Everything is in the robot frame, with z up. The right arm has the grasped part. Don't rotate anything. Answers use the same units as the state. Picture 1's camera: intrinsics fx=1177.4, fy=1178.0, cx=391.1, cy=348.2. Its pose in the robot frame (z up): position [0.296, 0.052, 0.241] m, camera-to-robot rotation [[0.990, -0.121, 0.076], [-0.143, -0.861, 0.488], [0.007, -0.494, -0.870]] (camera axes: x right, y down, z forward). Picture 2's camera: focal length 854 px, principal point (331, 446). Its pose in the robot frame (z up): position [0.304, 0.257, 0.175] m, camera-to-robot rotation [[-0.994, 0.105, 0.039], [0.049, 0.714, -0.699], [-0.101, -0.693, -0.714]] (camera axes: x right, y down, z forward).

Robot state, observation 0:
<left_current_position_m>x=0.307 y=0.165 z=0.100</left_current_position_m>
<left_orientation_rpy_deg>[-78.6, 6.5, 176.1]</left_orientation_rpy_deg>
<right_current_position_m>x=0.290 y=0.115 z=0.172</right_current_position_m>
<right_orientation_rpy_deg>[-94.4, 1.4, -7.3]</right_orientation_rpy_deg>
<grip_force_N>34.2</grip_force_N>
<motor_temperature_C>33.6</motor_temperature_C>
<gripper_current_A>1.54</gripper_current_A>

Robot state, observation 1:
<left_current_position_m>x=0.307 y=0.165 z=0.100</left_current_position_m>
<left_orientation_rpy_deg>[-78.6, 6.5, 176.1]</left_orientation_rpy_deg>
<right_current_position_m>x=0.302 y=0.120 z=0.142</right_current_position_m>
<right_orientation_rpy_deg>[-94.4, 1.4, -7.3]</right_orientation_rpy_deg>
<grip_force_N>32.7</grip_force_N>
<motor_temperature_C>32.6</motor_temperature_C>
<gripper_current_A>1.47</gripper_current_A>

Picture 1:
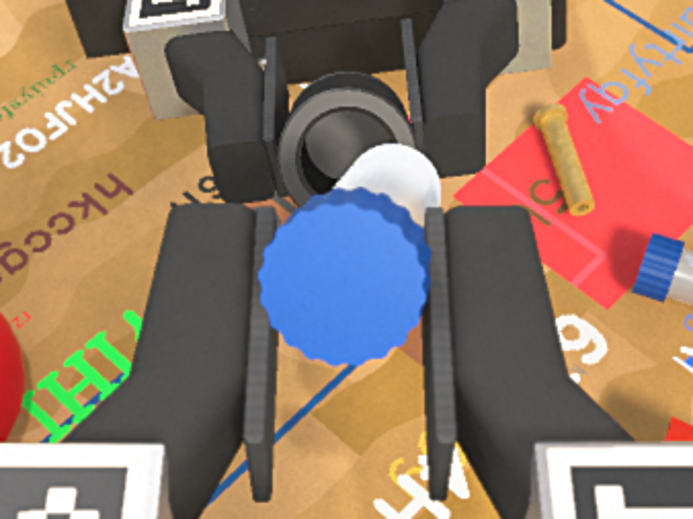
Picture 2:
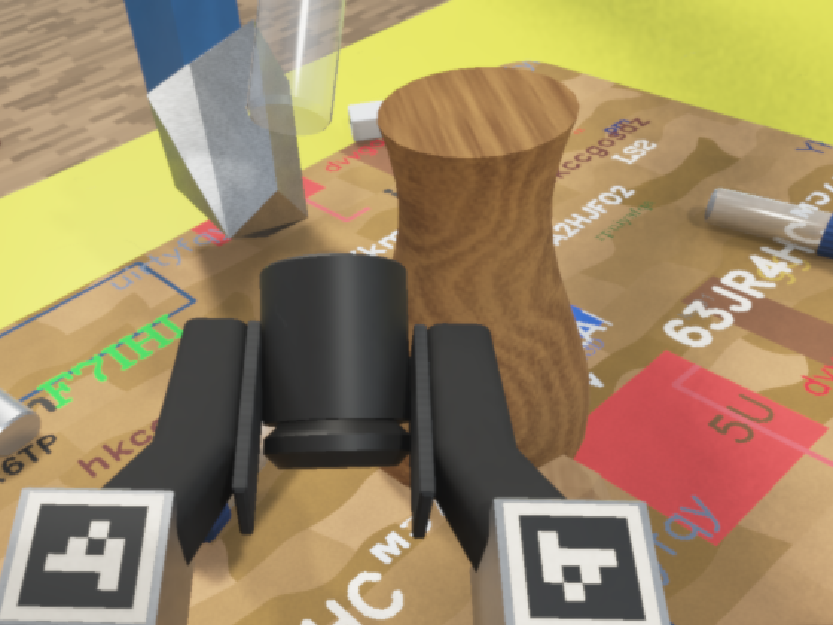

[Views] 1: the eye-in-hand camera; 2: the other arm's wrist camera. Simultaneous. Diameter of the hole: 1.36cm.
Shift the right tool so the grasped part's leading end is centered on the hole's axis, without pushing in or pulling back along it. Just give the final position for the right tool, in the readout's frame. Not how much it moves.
x=0.296 y=0.121 z=0.142

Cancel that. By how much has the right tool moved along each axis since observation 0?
x=0.012 y=0.005 z=-0.030
